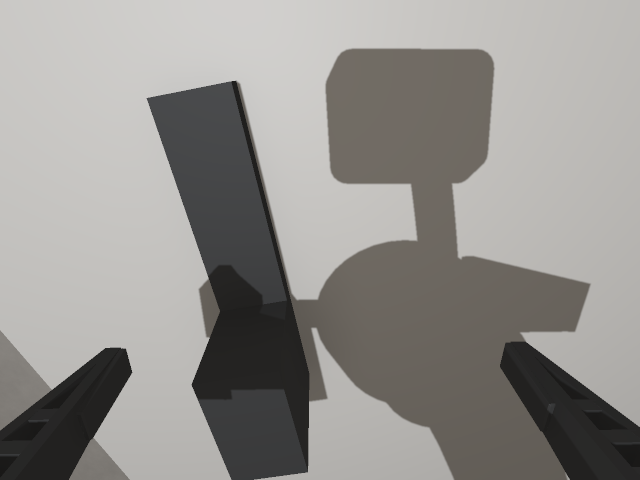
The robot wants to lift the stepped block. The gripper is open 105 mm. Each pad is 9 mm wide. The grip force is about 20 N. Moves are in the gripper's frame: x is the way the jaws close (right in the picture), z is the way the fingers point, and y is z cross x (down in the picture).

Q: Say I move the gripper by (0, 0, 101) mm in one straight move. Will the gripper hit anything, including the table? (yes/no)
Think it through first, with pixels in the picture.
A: Path of the gripper's tip: (316, 357) to (315, 224)
Height above the table: 95 mm to -6 mm
After 85 mm, a finger hits the stepped block at (204, 231).
Answer: yes
